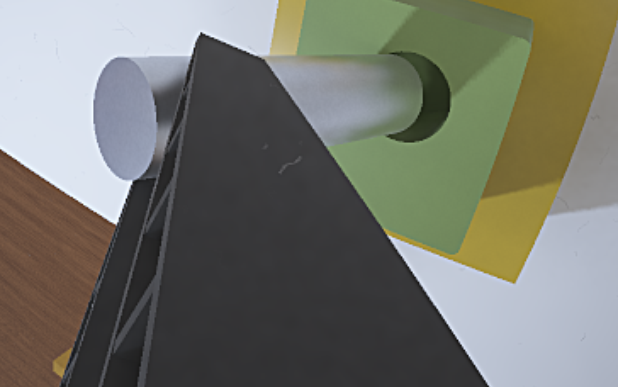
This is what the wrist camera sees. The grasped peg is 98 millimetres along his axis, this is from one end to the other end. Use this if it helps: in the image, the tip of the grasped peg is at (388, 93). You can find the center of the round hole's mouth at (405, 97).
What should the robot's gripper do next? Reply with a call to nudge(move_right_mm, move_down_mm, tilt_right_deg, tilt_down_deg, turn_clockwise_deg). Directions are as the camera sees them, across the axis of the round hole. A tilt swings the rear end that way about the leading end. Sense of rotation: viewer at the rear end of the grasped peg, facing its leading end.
nudge(4.5, 1.9, 18, 9, 0)
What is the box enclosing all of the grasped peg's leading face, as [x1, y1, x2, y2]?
[357, 54, 423, 133]
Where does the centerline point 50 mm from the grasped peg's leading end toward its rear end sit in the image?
(283, 104)
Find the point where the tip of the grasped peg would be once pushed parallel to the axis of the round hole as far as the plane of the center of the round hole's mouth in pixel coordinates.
(392, 90)
